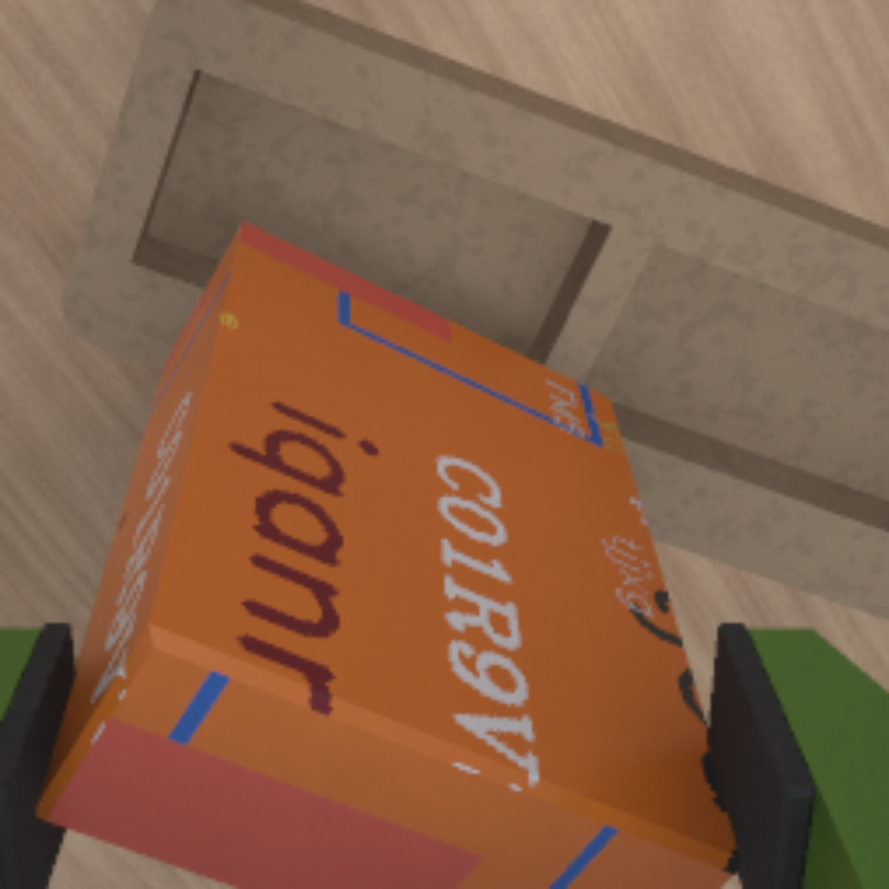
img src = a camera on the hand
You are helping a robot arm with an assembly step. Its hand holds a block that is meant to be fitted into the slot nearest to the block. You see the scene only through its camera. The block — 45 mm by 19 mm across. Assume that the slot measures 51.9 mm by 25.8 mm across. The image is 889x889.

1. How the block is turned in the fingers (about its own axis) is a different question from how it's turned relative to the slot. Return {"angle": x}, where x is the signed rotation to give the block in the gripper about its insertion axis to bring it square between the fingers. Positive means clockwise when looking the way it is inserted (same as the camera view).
{"angle": -29}

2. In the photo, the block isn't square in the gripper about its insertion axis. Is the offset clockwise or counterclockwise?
Clockwise

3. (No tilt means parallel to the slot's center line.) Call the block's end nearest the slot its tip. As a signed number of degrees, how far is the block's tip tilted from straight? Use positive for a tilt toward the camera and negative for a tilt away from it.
+3°

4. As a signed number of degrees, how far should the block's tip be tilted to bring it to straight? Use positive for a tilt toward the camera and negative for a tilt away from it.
-3°

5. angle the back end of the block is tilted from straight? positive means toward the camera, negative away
-3°

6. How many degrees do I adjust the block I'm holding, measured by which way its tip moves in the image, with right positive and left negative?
2°

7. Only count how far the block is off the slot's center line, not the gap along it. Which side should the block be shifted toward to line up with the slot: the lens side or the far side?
the lens side

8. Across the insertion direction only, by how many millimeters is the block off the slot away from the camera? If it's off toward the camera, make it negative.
+8 mm

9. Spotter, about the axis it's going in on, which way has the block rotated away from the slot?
Clockwise

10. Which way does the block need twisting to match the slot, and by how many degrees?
Counterclockwise, 8°

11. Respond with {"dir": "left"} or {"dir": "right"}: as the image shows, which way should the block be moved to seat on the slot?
{"dir": "left"}
